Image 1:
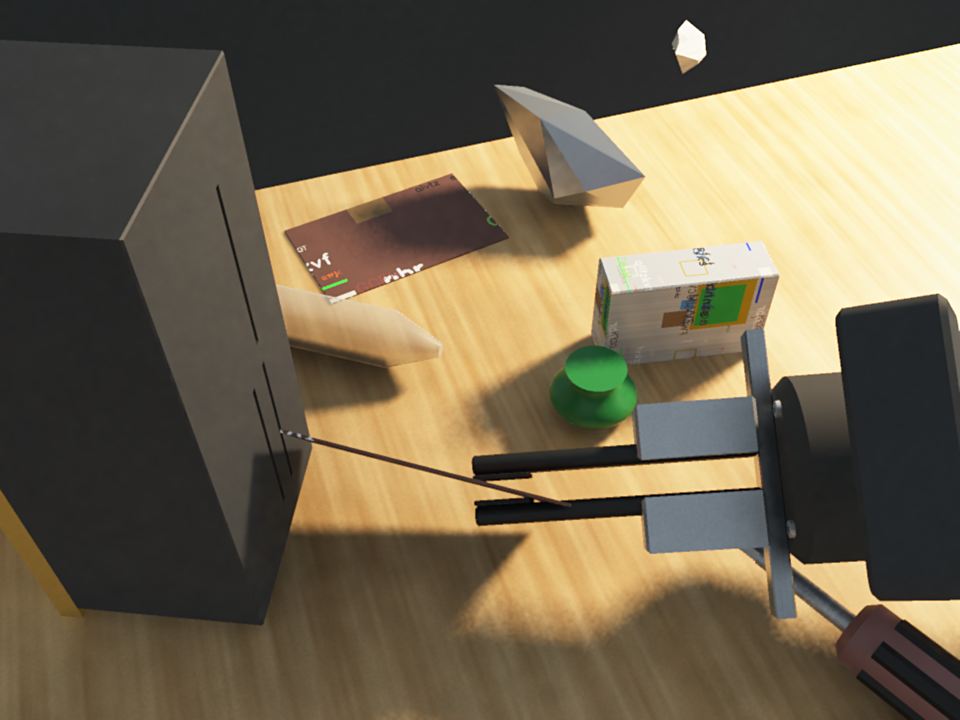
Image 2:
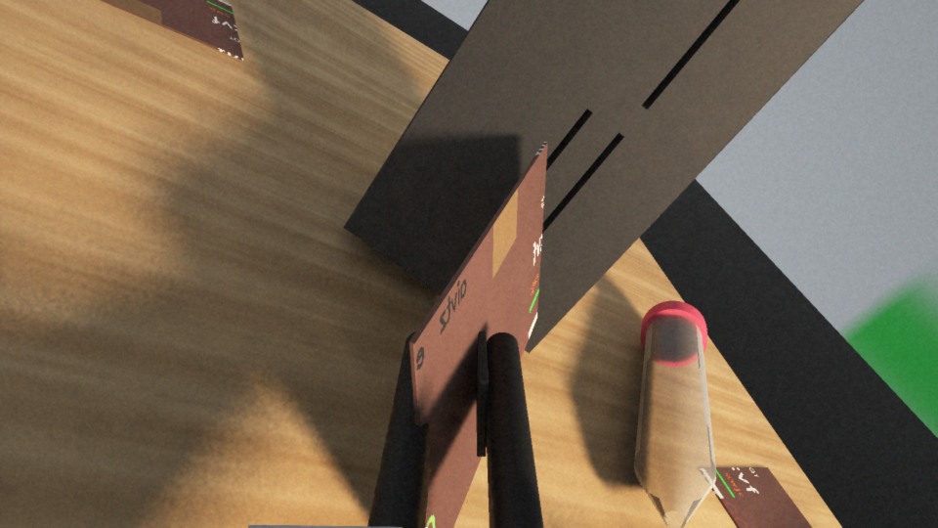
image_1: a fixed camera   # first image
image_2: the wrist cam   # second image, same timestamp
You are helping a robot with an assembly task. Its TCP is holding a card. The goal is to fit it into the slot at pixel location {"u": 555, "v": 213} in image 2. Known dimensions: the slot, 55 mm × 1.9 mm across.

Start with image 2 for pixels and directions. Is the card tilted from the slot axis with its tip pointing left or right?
right
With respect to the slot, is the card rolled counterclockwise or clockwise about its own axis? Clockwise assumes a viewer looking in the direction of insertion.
counterclockwise
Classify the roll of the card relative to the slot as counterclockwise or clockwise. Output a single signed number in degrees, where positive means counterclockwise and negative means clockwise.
34
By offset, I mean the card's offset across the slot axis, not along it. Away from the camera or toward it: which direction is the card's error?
Away from the camera.
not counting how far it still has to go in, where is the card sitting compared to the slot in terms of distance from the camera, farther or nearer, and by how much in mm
farther, 5.2 mm
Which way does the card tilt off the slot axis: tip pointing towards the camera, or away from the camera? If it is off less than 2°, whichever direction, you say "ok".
towards
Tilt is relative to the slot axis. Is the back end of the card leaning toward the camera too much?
No
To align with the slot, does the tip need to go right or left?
right
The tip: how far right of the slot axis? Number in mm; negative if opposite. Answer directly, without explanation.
-3.4
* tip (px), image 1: (296, 436)
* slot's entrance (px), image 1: (278, 422)
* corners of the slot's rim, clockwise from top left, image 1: (264, 361), (292, 471), (291, 476), (262, 366)
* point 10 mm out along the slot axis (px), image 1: (310, 425)
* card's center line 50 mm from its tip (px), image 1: (450, 475)
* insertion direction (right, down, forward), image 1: [-0.99, -0.07, 0.08]
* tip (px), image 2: (540, 236)
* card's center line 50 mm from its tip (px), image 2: (488, 344)
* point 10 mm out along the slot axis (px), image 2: (554, 227)
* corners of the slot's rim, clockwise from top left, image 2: (617, 134), (623, 138), (501, 282), (496, 278)
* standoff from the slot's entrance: 4.9 mm
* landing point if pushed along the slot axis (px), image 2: (541, 229)
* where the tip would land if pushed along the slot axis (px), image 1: (281, 435)
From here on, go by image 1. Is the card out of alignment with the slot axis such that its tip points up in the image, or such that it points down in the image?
up
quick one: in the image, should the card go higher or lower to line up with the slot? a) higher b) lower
a
